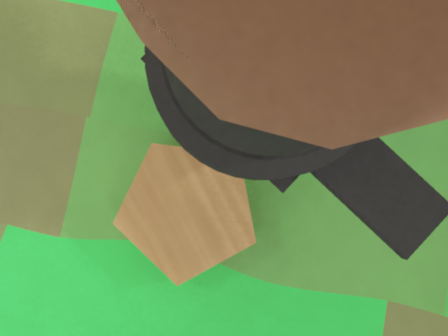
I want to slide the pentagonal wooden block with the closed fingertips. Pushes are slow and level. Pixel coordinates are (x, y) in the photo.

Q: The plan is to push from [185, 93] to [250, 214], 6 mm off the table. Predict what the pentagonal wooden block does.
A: It slides, and turns clockwise by about 40° (seen from above).
